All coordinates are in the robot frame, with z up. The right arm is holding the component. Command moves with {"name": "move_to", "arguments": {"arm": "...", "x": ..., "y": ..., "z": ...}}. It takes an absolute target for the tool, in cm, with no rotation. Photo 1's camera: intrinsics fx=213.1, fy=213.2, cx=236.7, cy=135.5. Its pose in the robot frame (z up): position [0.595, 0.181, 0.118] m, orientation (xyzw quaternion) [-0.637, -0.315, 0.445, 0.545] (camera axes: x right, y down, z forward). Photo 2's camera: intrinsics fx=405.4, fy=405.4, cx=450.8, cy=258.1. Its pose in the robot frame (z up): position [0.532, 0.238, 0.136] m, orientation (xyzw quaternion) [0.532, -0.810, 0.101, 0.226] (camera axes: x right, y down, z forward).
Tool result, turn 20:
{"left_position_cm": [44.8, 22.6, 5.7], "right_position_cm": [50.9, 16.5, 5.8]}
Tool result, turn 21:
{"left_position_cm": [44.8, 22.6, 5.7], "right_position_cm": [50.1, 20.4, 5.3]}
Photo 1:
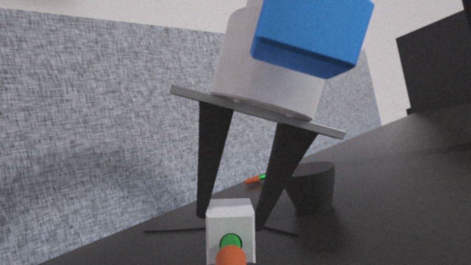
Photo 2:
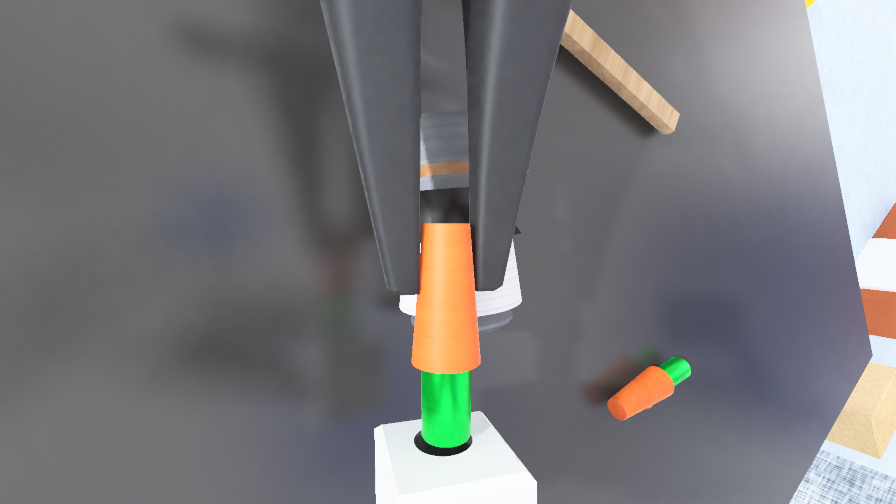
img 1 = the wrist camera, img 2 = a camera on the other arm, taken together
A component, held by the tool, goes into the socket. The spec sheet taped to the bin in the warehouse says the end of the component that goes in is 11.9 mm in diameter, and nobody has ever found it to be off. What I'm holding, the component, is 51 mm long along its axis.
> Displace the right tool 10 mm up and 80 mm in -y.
{"name": "move_to", "arguments": {"arm": "right", "x": 50.1, "y": 12.4, "z": 6.3}}
